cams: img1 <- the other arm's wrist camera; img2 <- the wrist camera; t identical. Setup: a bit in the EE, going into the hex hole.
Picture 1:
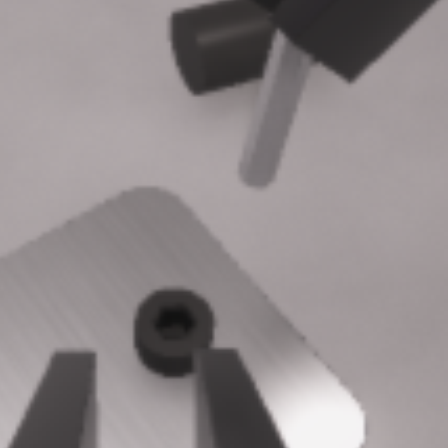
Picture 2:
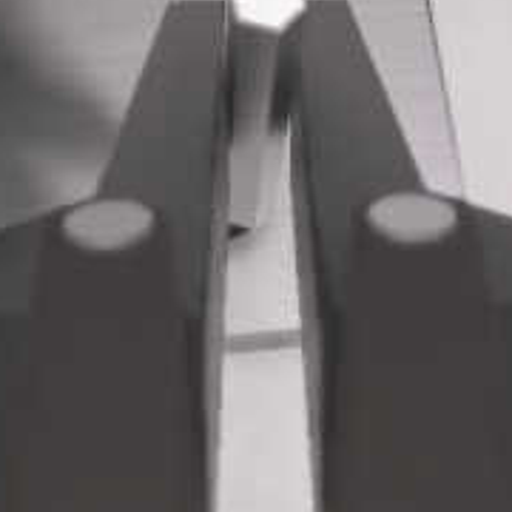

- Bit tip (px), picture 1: (254, 178)
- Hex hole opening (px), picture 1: (174, 321)
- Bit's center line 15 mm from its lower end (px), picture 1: (275, 108)
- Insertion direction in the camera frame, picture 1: [-0.03, 0.55, 0.83]
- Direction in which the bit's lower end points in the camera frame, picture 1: [-0.14, 0.64, 0.75]
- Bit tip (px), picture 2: (248, 204)
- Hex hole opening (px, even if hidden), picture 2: (219, 166)
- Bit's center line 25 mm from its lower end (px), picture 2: (254, 139)
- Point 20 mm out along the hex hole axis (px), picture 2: (213, 96)
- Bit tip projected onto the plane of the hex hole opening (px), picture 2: (251, 286)
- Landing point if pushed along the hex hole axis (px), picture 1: (240, 263)
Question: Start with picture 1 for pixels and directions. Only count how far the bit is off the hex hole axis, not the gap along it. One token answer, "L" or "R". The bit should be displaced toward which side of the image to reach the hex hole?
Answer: L
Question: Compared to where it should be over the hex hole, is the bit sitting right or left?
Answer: right
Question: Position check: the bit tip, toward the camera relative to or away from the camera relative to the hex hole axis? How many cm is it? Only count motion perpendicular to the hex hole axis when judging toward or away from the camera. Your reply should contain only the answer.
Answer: 1.36 cm away
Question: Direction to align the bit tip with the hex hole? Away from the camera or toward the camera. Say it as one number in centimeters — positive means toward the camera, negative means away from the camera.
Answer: 1.36
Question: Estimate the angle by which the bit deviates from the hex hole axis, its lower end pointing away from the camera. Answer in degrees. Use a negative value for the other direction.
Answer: -8
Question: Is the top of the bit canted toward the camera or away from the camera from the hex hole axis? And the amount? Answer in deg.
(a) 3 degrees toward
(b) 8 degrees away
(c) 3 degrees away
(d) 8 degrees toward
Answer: b
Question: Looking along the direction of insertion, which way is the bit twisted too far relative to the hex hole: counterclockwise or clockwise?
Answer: clockwise
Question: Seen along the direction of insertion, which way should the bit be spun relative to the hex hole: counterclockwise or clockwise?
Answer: It should be spun counterclockwise.
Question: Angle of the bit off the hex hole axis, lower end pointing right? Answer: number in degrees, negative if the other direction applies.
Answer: -6
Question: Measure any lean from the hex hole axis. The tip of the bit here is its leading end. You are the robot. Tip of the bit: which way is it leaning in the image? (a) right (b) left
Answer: b
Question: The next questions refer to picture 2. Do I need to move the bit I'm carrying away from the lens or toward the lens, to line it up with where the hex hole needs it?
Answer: I need to move it away from the lens.
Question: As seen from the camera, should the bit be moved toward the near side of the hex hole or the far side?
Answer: far
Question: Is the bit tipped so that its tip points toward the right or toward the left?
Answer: Its tip points toward the left.
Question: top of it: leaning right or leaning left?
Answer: right
